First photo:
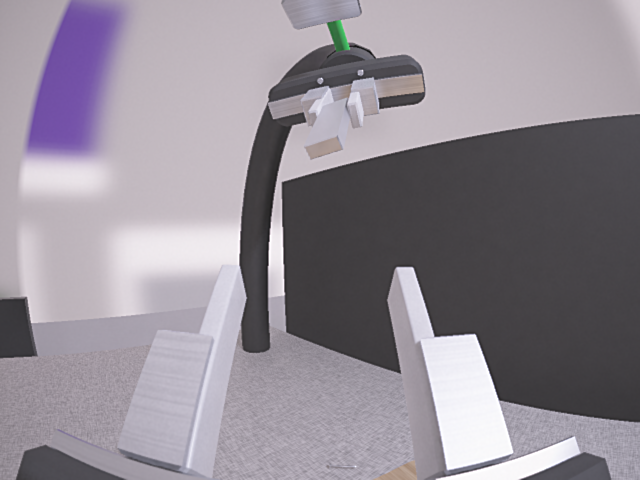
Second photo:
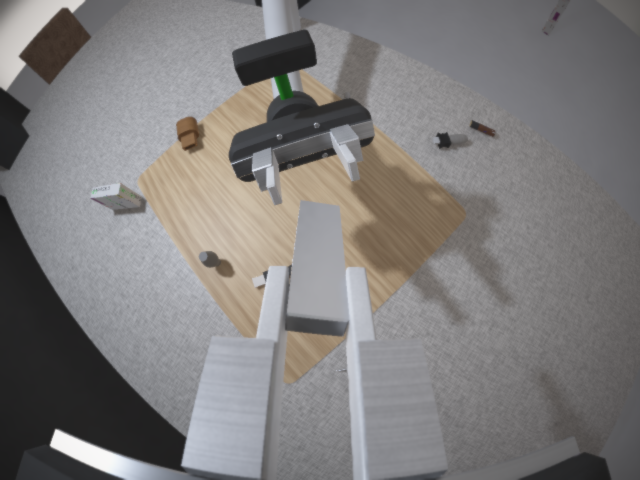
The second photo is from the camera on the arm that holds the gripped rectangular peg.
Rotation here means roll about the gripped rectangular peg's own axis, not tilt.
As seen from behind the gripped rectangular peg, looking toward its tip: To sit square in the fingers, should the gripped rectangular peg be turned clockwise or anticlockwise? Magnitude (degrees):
anticlockwise, 8 deg

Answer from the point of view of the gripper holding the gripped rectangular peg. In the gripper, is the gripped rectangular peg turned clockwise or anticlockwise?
clockwise

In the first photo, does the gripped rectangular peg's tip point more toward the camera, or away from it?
toward

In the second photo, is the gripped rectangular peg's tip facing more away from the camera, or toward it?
away
